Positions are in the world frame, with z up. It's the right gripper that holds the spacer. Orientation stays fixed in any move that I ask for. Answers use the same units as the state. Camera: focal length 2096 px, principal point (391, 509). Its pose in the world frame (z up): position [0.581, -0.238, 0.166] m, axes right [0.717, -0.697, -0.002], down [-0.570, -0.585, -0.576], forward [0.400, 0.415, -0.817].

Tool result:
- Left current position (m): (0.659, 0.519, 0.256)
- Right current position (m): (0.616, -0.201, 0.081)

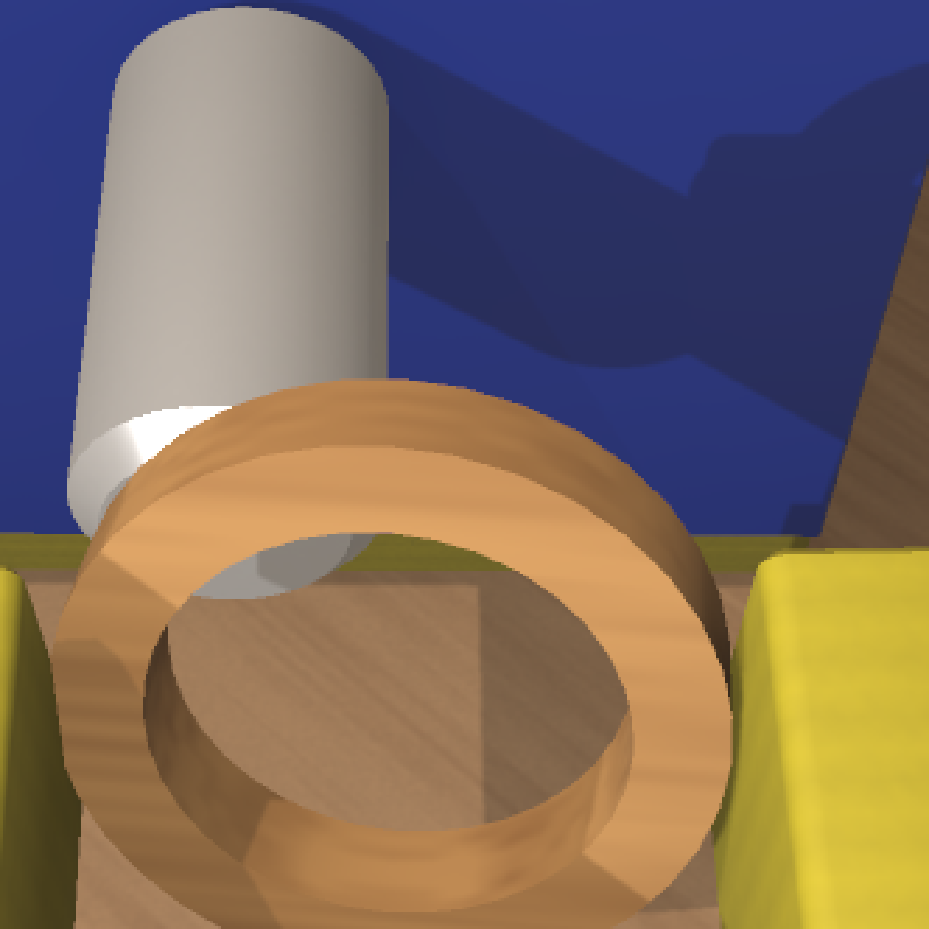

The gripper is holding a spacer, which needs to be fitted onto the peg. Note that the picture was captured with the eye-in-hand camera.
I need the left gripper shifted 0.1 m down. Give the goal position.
(0.659, 0.519, 0.156)
